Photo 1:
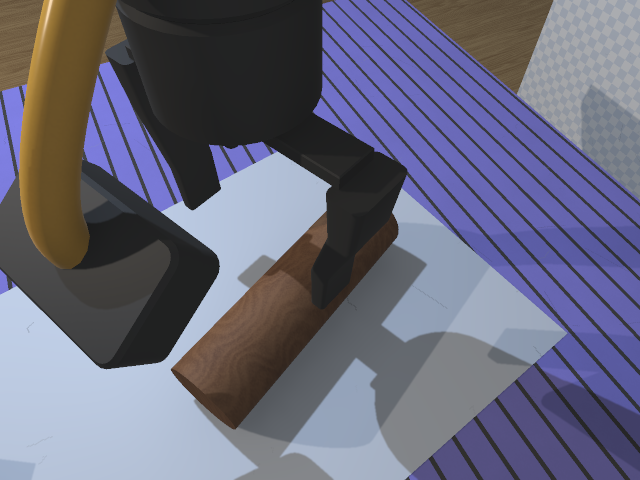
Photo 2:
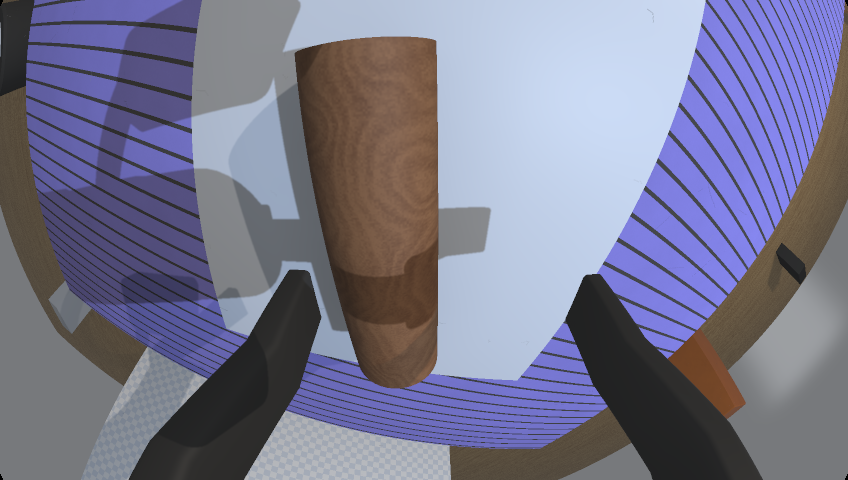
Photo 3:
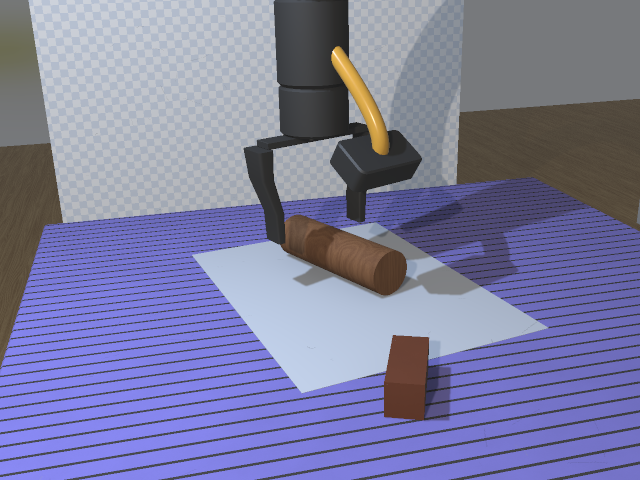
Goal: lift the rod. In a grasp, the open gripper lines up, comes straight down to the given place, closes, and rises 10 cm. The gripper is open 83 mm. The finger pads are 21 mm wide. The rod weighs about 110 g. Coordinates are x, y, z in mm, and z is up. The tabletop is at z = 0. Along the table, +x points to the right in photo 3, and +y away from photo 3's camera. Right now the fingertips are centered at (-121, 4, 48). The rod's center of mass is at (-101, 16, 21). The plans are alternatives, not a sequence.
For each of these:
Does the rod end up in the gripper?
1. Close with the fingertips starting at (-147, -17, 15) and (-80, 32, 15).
Yes.
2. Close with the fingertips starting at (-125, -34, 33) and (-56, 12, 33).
No.
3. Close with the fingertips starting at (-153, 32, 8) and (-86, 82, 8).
Yes.
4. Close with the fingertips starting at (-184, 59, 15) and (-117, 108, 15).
No.
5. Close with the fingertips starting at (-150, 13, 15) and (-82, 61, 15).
Yes.
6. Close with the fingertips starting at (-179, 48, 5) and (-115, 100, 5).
Yes.
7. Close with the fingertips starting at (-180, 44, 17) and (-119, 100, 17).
Yes.
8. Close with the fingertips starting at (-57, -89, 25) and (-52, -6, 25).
No.
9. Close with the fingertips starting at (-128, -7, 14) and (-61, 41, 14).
Yes.
